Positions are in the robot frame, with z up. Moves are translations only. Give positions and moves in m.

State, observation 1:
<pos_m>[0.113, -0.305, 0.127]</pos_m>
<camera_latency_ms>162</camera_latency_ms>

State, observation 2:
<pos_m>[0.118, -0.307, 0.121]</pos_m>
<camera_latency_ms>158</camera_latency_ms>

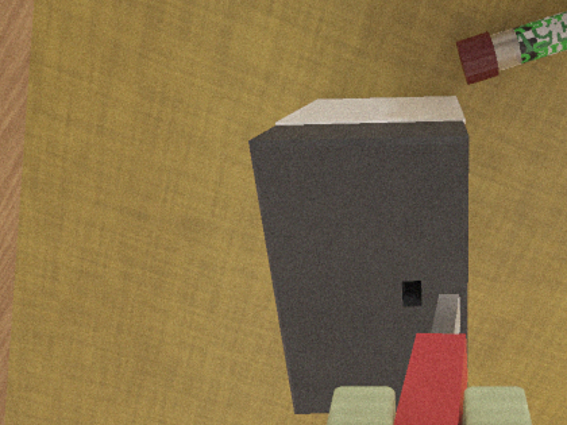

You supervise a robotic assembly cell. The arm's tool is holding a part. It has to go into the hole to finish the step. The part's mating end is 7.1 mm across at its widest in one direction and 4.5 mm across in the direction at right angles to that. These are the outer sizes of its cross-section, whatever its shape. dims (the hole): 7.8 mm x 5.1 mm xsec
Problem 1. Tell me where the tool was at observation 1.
[0.113, -0.305, 0.127]
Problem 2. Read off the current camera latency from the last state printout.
158 ms
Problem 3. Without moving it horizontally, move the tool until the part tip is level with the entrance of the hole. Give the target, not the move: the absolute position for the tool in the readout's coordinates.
[0.118, -0.307, 0.105]
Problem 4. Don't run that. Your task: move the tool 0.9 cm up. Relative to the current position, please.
[0.000, 0.000, 0.009]
